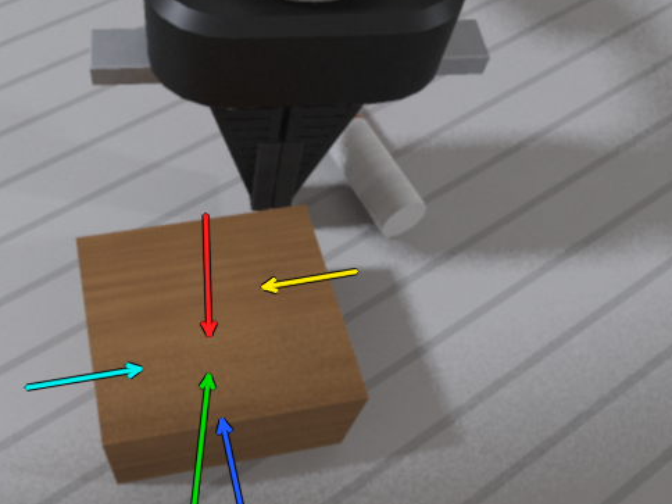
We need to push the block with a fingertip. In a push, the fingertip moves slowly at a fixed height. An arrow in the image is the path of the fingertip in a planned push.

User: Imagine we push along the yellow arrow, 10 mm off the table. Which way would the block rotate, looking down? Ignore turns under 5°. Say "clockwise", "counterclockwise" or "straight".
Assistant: counterclockwise

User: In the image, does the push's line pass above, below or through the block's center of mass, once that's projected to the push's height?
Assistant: Above it

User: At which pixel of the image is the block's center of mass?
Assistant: [212, 343]

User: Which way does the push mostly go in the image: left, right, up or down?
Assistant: left
